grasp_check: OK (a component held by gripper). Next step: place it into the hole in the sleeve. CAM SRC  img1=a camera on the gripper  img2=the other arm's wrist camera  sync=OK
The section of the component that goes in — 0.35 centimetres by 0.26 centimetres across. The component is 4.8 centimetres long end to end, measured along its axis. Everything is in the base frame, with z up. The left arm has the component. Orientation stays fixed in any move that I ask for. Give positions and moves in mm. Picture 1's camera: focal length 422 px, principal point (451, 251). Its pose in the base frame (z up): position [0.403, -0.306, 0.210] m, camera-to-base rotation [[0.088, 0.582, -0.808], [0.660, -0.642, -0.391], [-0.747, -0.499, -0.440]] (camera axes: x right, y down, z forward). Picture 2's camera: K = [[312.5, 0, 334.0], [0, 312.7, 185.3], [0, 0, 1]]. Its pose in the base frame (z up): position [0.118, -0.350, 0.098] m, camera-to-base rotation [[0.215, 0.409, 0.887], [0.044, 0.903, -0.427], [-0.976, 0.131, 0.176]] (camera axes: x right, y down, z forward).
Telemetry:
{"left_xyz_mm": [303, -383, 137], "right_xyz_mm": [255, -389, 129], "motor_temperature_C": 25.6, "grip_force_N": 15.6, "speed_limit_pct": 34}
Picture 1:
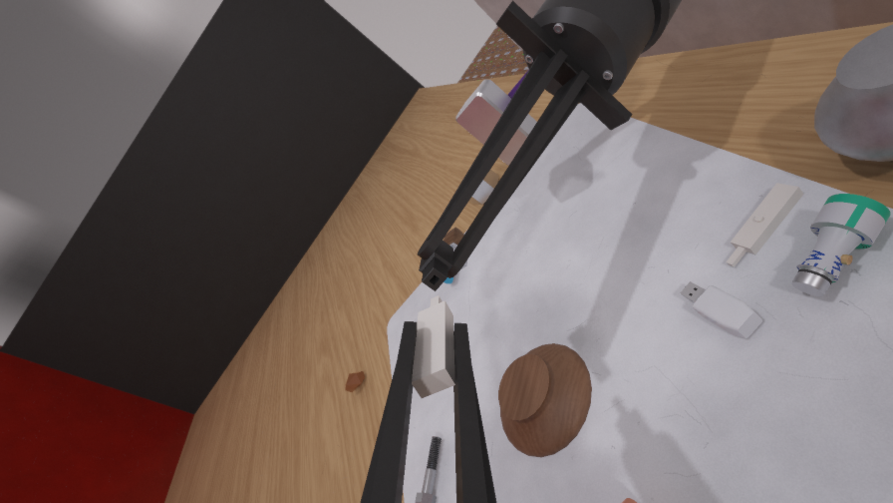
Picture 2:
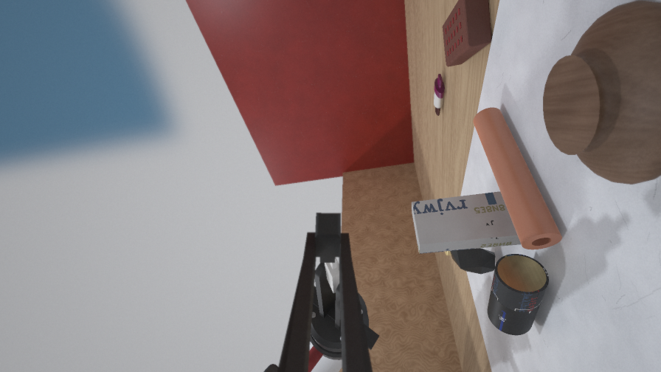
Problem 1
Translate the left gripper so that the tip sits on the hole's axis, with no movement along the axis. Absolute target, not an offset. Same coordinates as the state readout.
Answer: [302, -382, 140]

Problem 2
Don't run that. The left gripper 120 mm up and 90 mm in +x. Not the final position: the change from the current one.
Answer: [90, 0, 120]
